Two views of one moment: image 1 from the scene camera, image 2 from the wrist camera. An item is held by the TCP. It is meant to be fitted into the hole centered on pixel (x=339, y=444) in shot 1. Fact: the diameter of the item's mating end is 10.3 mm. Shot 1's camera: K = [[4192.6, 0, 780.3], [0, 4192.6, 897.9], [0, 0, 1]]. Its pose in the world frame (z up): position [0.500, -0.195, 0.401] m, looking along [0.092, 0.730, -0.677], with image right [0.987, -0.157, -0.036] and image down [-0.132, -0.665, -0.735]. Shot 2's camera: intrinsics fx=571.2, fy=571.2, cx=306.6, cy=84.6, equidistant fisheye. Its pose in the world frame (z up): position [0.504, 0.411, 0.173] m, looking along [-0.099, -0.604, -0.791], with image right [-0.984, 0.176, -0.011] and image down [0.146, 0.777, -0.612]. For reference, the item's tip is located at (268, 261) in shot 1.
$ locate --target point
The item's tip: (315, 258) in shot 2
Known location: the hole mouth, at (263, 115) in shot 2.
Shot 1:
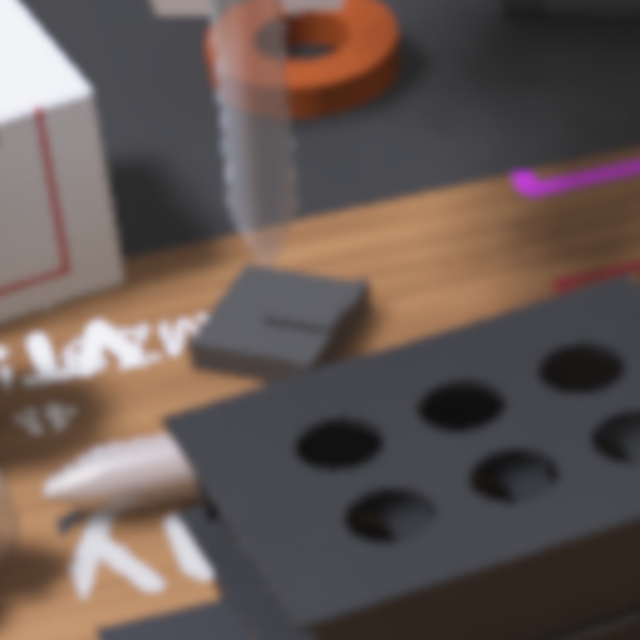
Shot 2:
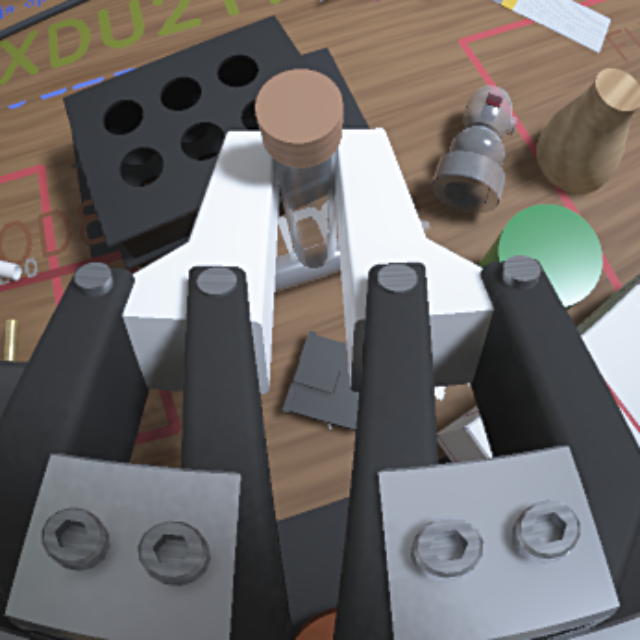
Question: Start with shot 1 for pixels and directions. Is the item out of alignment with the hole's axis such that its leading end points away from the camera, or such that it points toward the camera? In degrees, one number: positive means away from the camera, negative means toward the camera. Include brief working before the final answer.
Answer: Leading end at (268, 261)
30 mm back along its center line: (253, 88)
If it were straight, that would be at (245, 94)
The difference has a component of 5.6 px away from the camera
At about 3.49 px/mm, that's 5.6 / 3.49 = 1.6 mm
Its tail end leans asin(1.6 / 30) = 3° that way, so its leading end points toward the camera
Answer: -3
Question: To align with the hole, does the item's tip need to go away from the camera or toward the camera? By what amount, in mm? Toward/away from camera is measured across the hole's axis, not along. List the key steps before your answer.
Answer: Shot 1: leading end at (268, 261), hole at (339, 444)
Shot 2: leading end at (315, 258), hole at (263, 115)
Let g be the gap along the axis, d the offset away from shot 1's camera, and s the offset to the right in shot 1
s ≈ -6.9 mm
In shot 1 it looks 29.4 mm out along the axis: 0.81 g + 0.59 d = 29.4
In shot 2 it looks -38.2 mm out along the axis: 0.57 g - 0.82 d - 0.03 s = -38.2
Solving: g = 1.4 mm, d = 47.8 mm
Answer: toward, 47.8 mm
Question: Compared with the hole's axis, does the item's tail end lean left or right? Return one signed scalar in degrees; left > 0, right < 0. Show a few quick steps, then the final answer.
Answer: Leading end at (268, 261)
30 mm back along its center line: (253, 88)
If it were straight, that would be at (245, 94)
The difference has a component of 8.8 px right
At about 6.65 px/mm, that's 8.8 / 6.65 = 1.3 mm
Its tail end leans asin(1.3 / 30) = 2° that way, so its leading end points left
Answer: -2
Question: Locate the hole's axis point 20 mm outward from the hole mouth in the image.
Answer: (324, 332)
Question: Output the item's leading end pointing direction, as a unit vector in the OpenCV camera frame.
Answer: [0.00, 0.77, 0.63]
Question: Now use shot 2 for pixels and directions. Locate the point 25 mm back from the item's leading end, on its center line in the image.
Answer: (312, 225)
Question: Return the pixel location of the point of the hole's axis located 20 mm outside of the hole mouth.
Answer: (257, 73)
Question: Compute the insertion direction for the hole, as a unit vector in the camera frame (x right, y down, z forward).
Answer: [0.01, 0.61, 0.79]
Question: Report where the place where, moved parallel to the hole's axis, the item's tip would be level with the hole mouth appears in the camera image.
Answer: (315, 261)
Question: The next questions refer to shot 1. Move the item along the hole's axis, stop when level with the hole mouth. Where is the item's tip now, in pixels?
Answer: (269, 269)
